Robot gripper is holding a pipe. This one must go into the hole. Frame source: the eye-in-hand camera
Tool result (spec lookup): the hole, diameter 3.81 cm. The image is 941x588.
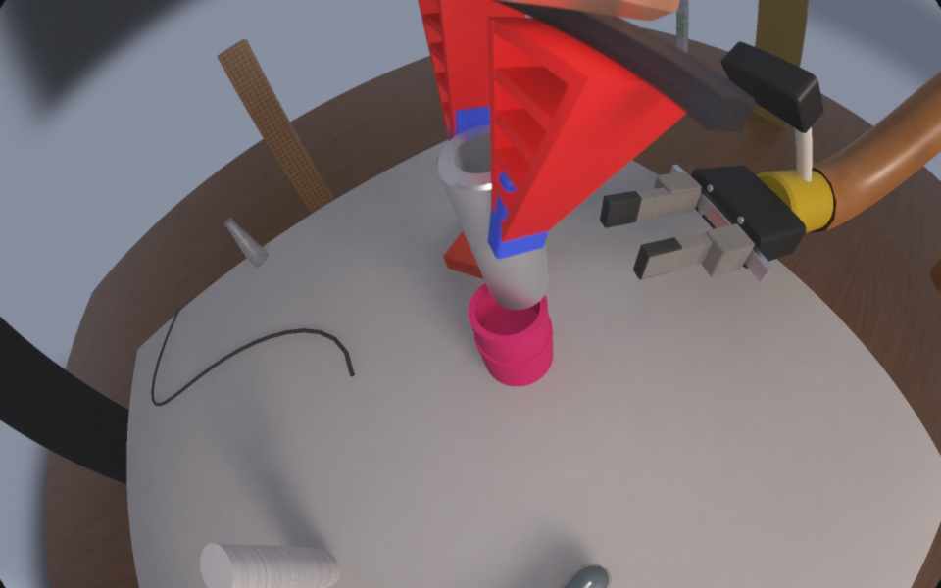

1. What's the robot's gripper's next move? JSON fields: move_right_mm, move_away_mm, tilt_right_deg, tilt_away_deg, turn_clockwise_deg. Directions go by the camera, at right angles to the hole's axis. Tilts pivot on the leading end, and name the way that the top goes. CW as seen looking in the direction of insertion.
{"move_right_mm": -9.0, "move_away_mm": -6.0, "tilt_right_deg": 2, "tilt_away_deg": 10, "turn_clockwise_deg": 0}
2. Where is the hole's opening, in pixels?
[507, 306]
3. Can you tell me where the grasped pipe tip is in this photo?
[518, 281]
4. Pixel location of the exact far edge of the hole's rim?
[502, 281]
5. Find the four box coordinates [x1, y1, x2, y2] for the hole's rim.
[474, 280, 540, 335]
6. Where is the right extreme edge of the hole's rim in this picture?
[539, 299]
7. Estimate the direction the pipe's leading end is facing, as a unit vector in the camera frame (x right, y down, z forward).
[0.24, 0.43, 0.87]
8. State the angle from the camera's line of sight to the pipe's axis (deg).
28°
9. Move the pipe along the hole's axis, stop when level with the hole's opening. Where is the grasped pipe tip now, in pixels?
[520, 295]
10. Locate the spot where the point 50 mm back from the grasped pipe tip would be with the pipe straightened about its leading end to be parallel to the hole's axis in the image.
[504, 213]
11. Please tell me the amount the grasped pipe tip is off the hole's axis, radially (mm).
11 mm
